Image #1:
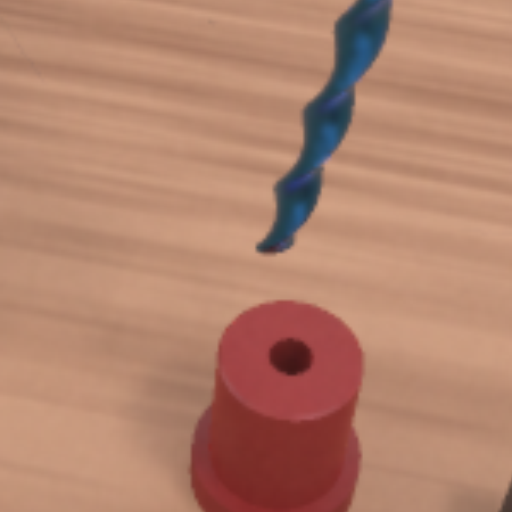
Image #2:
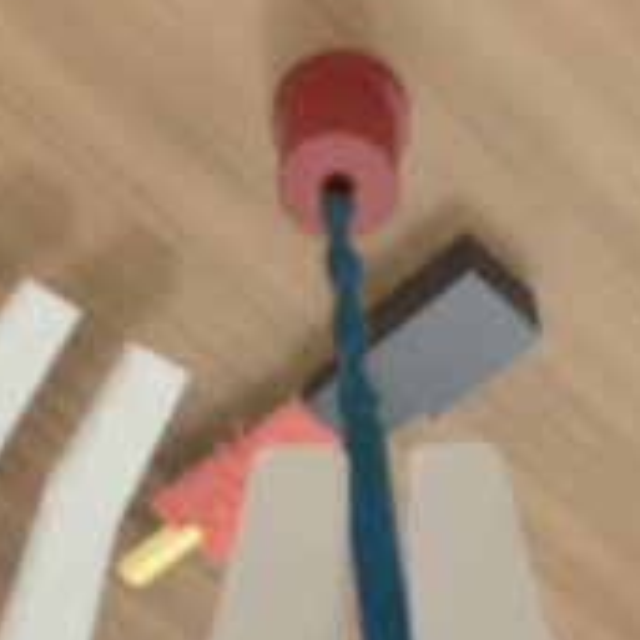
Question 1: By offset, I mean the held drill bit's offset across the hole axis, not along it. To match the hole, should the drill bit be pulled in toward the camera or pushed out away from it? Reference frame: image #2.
Pushed out
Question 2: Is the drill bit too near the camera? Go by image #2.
Yes
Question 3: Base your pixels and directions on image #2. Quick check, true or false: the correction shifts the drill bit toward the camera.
False
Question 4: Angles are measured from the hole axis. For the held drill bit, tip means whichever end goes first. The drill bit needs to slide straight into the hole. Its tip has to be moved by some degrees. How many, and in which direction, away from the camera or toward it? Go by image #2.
8 degrees, away from the camera.
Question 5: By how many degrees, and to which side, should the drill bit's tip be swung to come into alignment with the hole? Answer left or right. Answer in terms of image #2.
5 degrees, right
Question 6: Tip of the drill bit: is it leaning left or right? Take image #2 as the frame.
Left.
